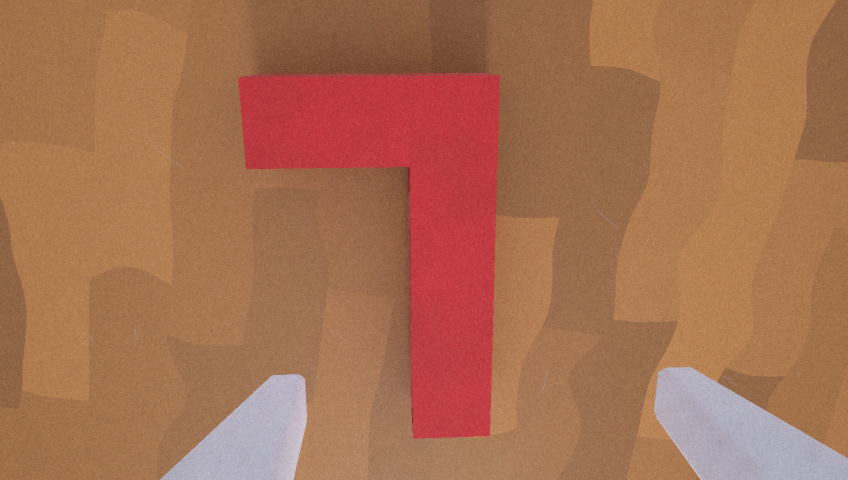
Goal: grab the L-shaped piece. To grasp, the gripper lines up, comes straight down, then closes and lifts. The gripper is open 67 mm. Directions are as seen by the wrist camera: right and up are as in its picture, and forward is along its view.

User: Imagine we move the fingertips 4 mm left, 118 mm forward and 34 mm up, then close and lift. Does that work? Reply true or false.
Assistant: true

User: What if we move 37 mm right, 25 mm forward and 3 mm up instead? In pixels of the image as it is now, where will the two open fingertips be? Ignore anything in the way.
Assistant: [489, 357] and [777, 352]

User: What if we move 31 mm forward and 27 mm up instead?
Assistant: [330, 253] and [609, 250]

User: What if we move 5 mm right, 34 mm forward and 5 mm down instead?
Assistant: [354, 383] and [627, 378]

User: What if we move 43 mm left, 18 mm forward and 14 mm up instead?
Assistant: [120, 310] and [430, 306]

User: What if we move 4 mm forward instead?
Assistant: [312, 392] and [650, 386]

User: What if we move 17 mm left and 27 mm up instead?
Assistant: [216, 254] and [569, 250]
